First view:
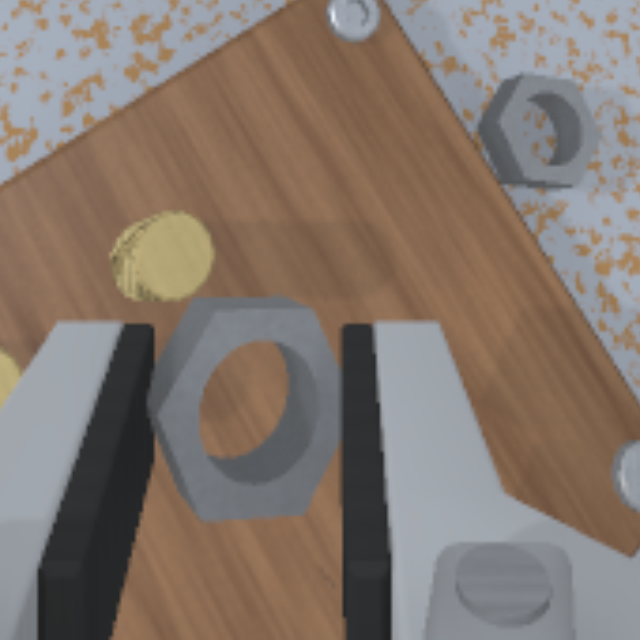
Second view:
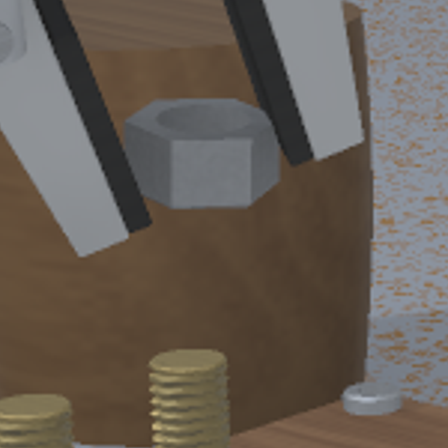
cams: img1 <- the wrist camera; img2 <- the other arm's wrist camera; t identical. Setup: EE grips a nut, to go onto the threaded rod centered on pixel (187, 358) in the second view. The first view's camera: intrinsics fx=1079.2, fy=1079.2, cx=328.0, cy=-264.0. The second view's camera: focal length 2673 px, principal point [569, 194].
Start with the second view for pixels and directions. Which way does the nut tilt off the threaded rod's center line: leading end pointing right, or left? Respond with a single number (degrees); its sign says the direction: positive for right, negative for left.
-3

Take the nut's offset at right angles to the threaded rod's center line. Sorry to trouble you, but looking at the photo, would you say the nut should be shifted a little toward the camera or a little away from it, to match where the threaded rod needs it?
away

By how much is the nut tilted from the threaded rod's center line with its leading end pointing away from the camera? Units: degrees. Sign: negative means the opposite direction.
7

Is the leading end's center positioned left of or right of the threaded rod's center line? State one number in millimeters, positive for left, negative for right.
-2.2

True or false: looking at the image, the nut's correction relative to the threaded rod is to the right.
False
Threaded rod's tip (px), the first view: [175, 255]
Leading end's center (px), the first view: [232, 389]
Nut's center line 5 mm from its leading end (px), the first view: [252, 404]
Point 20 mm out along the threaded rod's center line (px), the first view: [225, 245]
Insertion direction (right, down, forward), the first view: [-0.32, 0.44, 0.84]
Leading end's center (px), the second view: [202, 186]
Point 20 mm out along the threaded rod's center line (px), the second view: [177, 163]
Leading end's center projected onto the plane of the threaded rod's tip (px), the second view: [212, 383]
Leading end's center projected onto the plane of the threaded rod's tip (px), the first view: [180, 375]
